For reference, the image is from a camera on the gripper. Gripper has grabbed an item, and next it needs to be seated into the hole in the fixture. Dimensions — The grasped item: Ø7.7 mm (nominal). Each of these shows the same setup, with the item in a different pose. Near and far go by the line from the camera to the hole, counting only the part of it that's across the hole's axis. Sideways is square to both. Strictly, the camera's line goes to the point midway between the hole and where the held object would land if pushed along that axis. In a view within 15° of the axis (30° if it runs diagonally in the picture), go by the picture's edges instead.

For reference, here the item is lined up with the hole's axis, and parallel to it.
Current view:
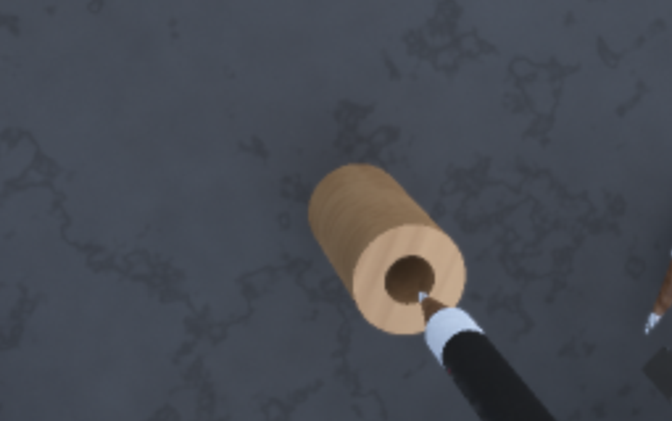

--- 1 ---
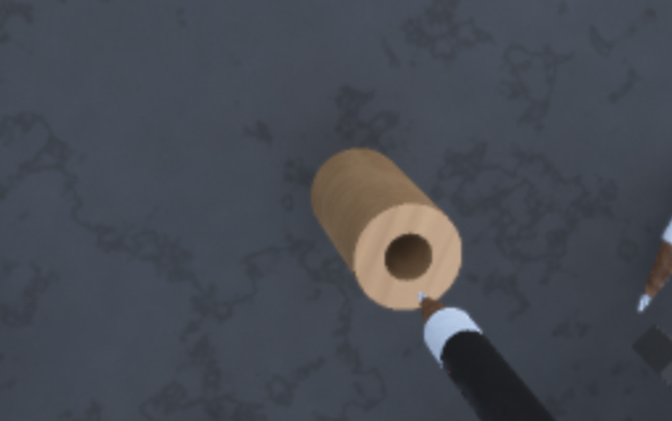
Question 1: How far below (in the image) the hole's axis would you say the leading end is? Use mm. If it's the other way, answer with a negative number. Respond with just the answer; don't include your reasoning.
0.9
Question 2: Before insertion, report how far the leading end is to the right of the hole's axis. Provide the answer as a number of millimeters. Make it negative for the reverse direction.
-2.4
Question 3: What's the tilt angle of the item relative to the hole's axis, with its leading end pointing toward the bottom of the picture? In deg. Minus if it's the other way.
0.0
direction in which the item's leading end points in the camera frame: [-0.32, -0.23, 0.92]

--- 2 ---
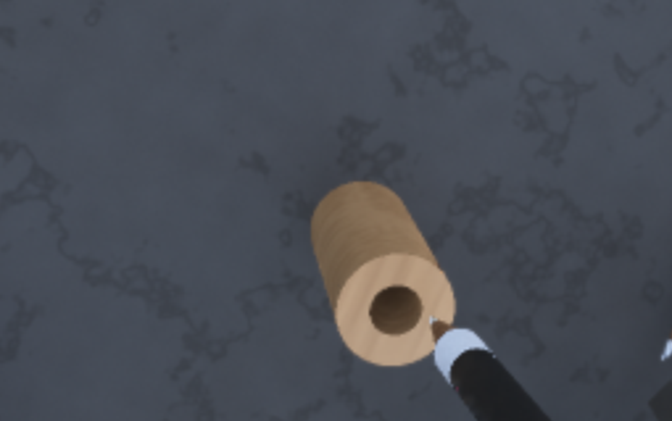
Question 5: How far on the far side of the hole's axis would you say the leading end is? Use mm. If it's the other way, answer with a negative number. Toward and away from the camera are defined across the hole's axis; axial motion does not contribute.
4.1
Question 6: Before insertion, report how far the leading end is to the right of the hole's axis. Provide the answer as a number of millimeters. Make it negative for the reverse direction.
4.7
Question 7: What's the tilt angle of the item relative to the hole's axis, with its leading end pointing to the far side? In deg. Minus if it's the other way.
2.5
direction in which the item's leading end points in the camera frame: [-0.29, -0.18, 0.94]

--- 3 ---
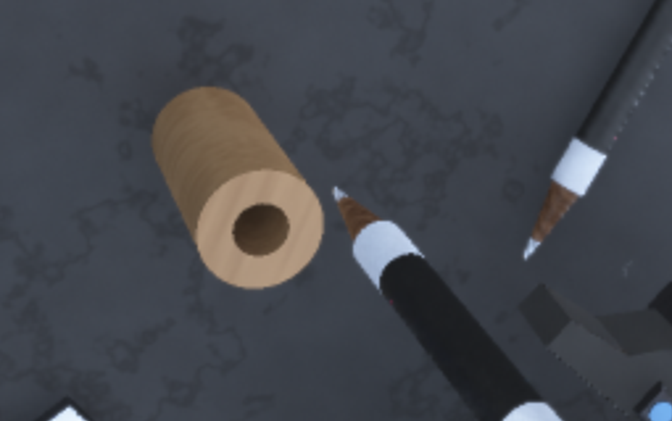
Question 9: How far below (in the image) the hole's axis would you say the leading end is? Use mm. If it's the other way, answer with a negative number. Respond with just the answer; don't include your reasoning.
-5.2
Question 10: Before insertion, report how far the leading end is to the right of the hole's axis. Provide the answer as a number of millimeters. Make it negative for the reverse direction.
11.7
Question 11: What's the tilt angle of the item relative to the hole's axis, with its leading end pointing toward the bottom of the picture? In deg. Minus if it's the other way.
-7.4
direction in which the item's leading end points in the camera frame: [-0.47, -0.44, 0.77]

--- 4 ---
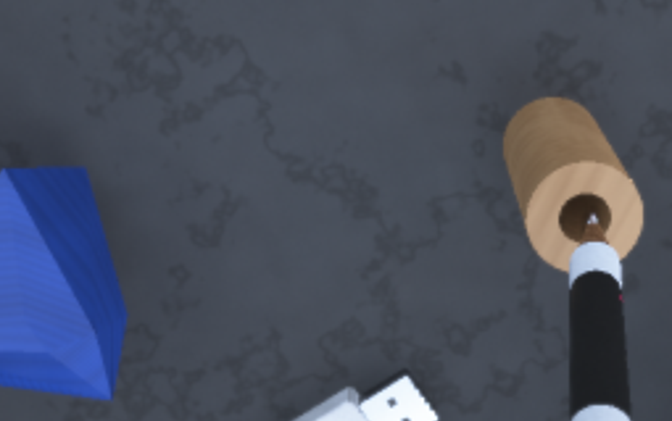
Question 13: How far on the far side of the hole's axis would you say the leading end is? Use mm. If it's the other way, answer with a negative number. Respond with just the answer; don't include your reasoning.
-0.2
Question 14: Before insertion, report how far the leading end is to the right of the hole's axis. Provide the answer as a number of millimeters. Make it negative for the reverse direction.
1.3
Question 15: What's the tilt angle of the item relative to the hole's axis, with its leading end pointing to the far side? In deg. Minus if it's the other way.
-1.7
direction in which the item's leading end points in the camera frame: [0.04, -0.38, 0.92]

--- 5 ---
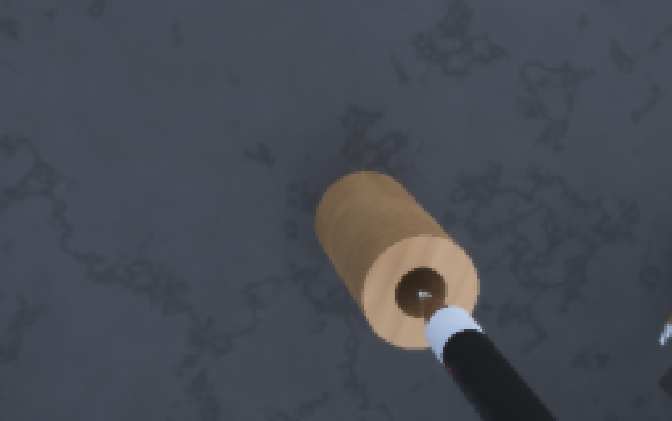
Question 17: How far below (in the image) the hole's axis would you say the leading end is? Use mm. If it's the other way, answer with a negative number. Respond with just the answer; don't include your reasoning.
0.0
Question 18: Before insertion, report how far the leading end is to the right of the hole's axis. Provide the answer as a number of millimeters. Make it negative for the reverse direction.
0.0
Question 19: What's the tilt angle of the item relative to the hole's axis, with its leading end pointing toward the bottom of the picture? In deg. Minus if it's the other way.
-0.1
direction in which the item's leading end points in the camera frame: [-0.31, -0.23, 0.92]

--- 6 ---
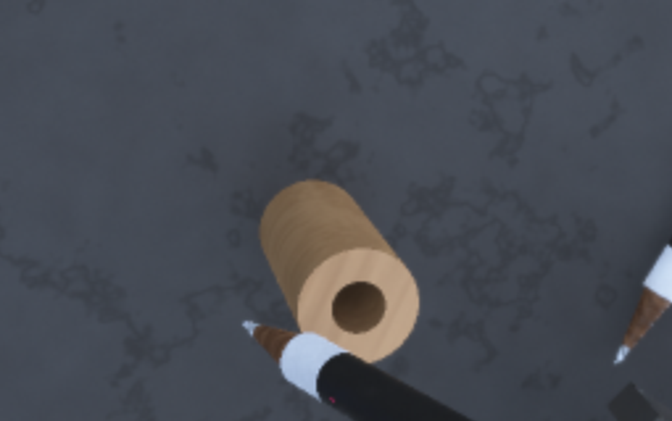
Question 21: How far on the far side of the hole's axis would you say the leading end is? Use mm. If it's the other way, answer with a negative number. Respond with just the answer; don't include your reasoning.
-6.8
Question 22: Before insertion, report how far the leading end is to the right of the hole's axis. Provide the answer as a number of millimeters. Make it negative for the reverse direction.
-16.8
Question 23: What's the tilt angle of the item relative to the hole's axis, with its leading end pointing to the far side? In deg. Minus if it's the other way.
-8.3
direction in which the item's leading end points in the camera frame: [-0.64, -0.19, 0.75]

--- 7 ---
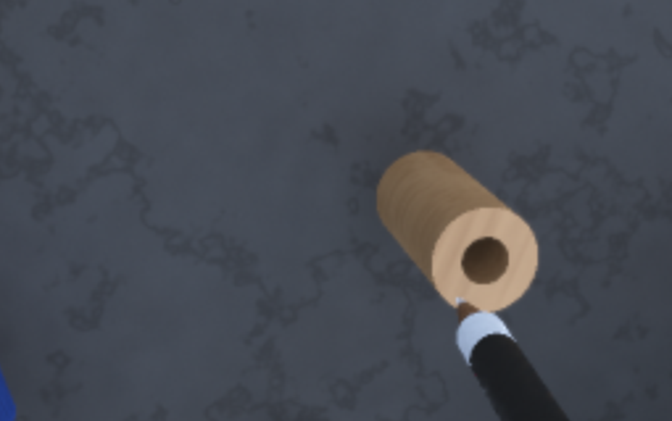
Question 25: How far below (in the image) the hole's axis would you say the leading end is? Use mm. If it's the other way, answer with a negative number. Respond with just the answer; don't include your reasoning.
2.1
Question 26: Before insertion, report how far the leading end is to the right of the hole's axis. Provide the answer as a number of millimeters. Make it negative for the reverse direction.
-8.4
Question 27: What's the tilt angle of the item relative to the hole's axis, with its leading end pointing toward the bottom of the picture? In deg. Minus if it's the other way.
0.9
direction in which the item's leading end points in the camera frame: [-0.24, -0.22, 0.95]
